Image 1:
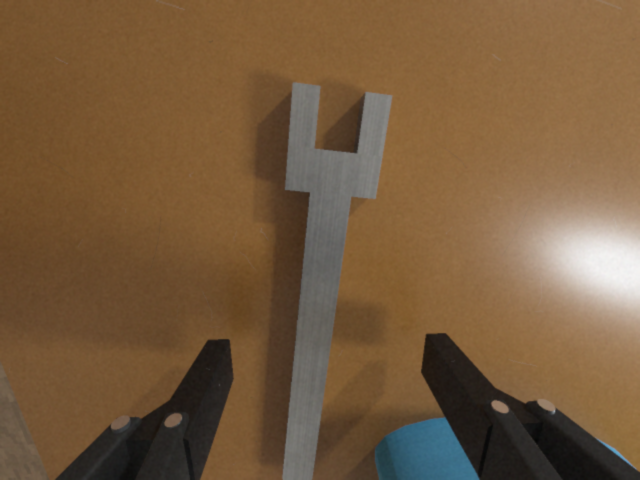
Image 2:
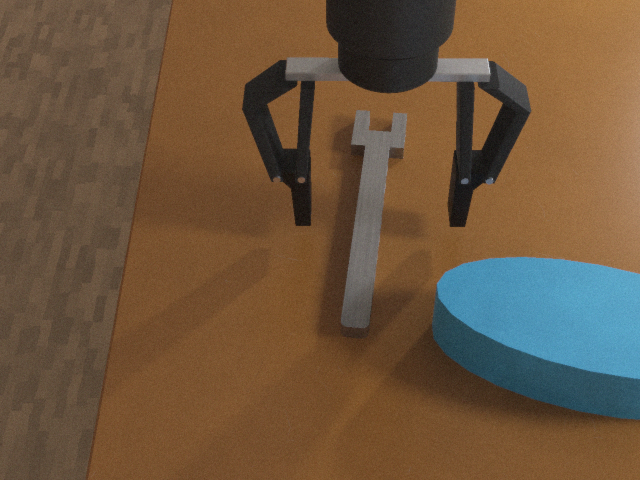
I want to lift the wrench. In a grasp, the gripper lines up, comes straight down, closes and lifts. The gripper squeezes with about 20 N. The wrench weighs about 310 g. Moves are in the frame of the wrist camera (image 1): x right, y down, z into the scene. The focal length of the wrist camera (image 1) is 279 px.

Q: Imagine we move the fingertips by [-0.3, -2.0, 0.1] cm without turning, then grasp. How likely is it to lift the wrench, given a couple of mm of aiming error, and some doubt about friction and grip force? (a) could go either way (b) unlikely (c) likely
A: a

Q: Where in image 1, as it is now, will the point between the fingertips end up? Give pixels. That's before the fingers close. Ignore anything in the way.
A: [322, 312]

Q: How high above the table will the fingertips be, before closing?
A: 0.8 cm

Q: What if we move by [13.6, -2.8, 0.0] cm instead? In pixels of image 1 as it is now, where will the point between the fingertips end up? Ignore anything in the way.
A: [621, 295]
